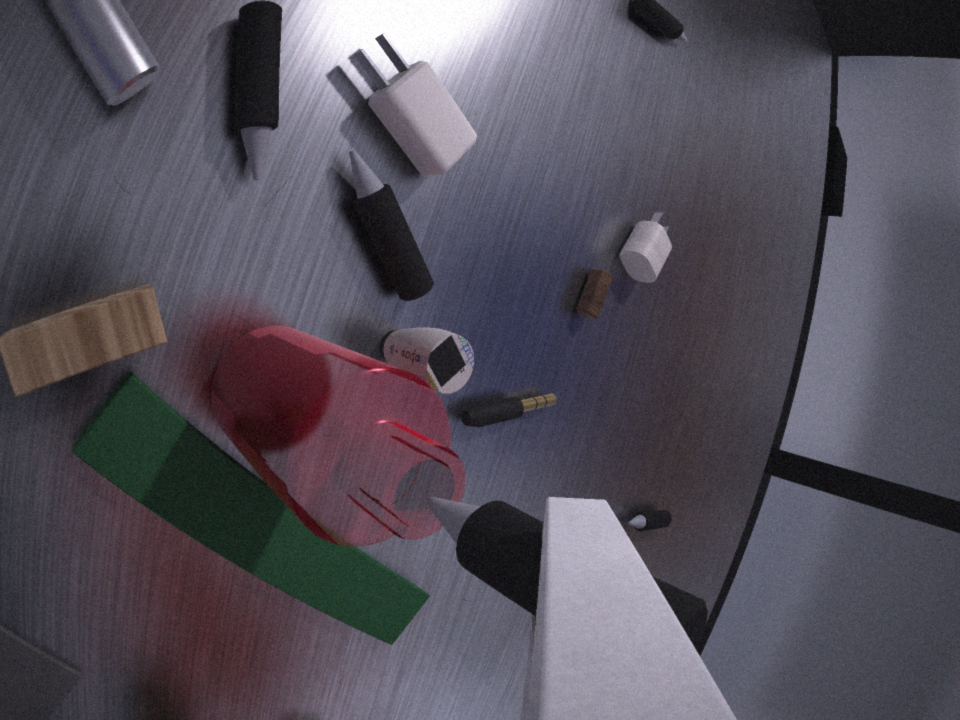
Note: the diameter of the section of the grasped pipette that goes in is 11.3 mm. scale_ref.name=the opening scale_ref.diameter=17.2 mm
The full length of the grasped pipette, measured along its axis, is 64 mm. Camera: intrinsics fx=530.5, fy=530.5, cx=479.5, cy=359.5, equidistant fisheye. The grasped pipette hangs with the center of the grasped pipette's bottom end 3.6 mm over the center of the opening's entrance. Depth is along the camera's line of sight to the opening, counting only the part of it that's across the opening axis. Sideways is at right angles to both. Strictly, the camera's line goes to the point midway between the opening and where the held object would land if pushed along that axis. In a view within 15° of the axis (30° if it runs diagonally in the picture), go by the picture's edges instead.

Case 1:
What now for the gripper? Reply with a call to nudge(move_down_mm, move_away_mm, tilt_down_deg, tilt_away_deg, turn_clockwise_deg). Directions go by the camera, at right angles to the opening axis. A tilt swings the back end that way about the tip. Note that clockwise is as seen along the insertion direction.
nudge(-0.8, 0.9, 0, 0, 0)
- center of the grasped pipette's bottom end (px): (430, 501)
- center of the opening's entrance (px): (425, 493)
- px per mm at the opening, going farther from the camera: 3.1
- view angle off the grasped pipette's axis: 44.9°
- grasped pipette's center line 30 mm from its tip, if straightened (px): (526, 560)
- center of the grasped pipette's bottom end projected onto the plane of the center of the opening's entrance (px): (421, 495)
